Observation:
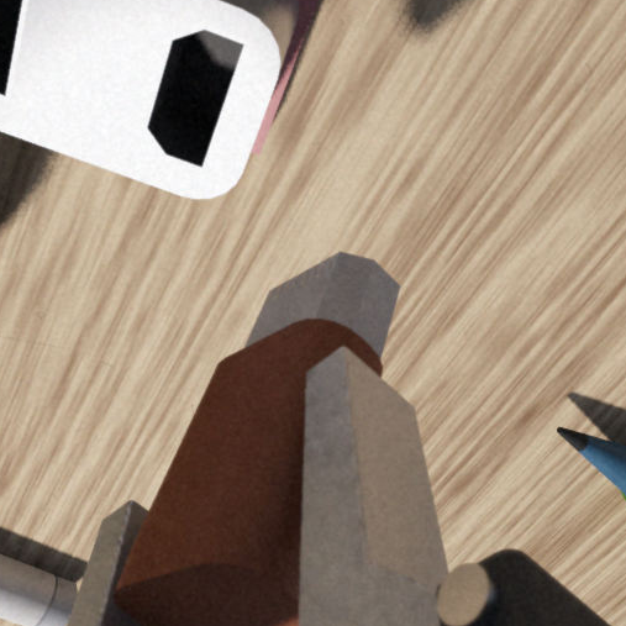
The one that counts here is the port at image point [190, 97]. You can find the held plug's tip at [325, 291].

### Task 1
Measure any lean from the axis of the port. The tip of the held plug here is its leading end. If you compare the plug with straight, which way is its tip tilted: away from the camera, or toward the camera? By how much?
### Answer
Toward the camera, 9 degrees
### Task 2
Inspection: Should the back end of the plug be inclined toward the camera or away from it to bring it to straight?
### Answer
The back end should be inclined 9° toward the camera.
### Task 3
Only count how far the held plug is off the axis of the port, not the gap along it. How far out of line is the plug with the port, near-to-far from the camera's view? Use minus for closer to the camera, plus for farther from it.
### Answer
+18.9 mm
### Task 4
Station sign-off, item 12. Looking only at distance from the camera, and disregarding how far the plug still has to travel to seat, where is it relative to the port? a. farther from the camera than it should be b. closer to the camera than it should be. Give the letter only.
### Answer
a
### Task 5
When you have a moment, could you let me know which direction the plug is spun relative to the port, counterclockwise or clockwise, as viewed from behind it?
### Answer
Clockwise
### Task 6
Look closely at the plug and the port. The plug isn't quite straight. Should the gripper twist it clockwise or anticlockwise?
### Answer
anticlockwise
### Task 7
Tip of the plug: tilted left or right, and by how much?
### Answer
Right by 7°
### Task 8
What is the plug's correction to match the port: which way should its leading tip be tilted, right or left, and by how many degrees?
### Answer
Left, 7 degrees
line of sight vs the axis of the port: 28°
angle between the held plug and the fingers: 18°
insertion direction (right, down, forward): [0.08, -0.51, 0.86]
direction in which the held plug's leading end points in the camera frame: [0.25, -0.59, 0.77]
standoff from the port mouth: 15.5 mm
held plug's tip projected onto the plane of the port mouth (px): [333, 238]
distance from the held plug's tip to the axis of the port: 35.8 mm
